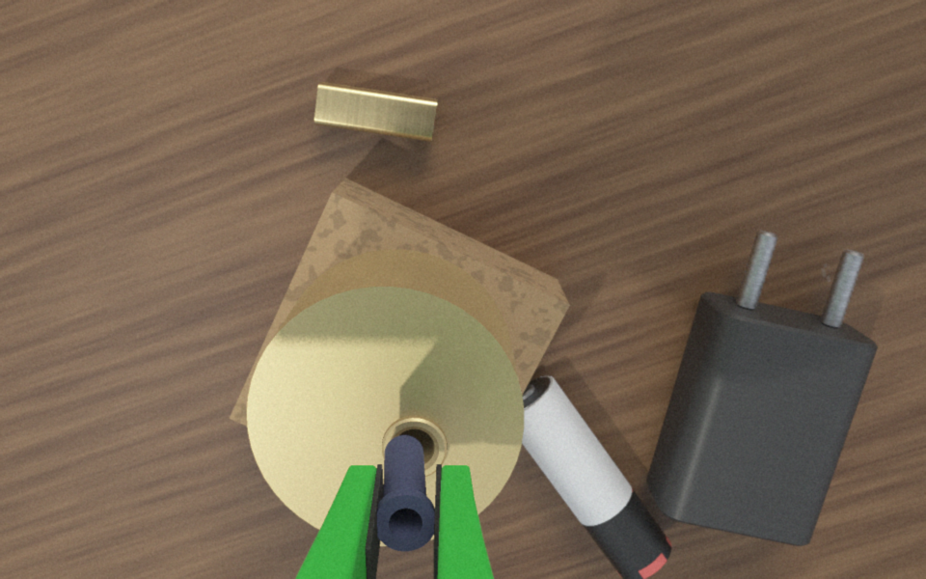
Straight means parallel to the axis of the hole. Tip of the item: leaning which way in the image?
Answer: Left

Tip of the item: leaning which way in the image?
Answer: Left

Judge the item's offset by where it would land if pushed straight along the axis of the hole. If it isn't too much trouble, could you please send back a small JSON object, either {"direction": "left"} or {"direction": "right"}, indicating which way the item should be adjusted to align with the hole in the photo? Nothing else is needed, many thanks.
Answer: {"direction": "right"}
